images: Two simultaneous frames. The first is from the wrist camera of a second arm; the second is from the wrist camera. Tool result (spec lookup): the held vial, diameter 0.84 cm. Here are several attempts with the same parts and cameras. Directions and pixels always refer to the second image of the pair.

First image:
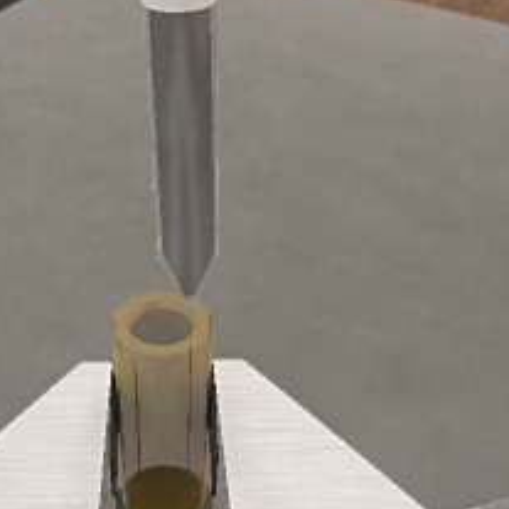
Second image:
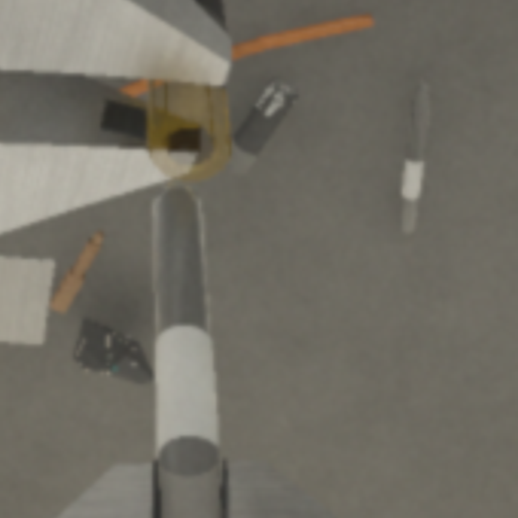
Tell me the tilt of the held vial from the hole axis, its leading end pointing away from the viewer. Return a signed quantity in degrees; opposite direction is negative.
2
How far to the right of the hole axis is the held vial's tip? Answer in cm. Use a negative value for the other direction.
-0.28
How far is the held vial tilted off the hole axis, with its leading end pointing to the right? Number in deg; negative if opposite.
-1
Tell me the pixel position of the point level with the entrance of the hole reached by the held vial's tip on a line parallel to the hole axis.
(175, 164)

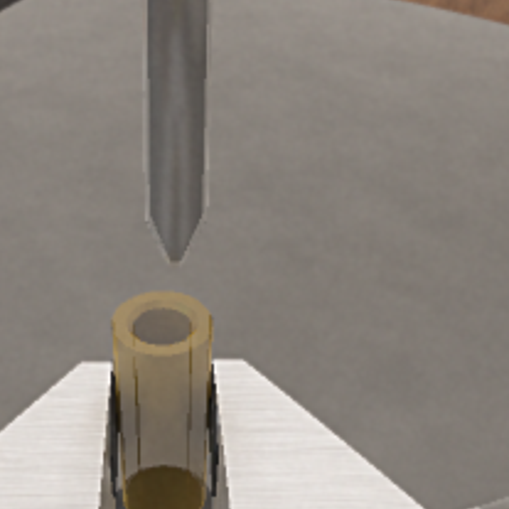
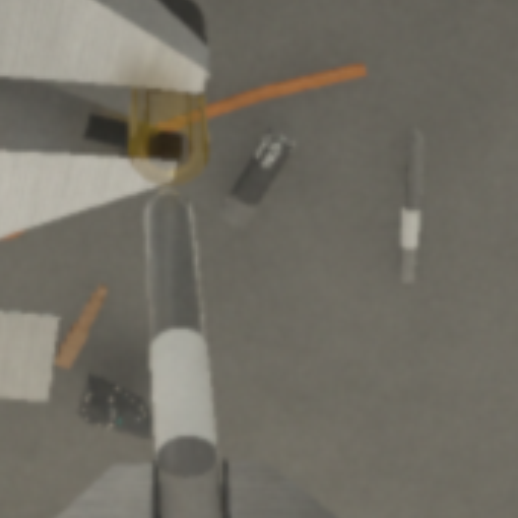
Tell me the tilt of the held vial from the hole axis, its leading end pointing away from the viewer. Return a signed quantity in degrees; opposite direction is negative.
-1
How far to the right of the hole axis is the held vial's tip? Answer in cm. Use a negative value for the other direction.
-0.05
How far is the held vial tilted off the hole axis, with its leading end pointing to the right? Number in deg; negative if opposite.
-2
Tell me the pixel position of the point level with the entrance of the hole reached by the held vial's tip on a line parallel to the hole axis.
(166, 161)

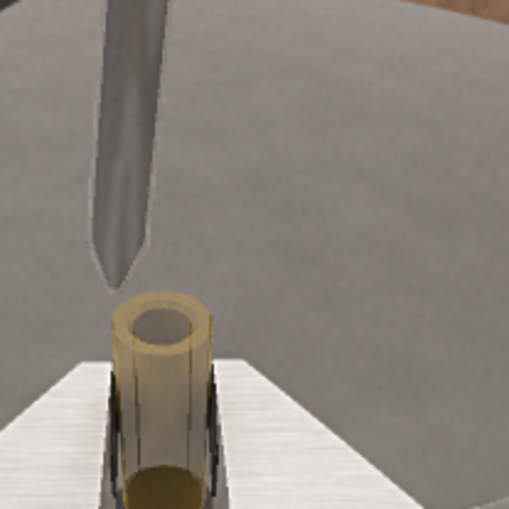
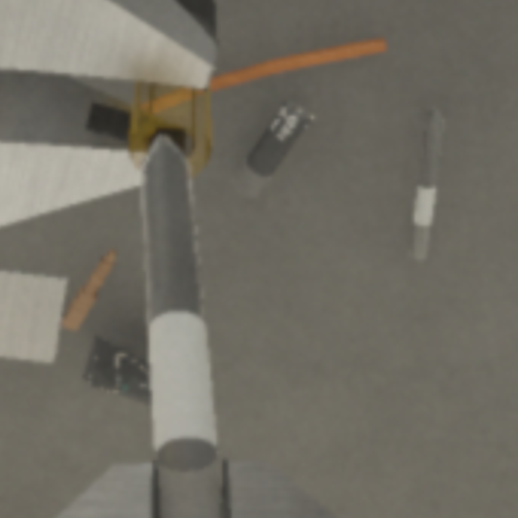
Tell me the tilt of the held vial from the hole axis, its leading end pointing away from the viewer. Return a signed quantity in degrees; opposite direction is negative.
-7
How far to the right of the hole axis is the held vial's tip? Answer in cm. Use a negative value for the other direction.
-0.13
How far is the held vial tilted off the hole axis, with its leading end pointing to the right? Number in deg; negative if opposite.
-5
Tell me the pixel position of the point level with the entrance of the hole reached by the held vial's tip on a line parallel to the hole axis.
(164, 116)
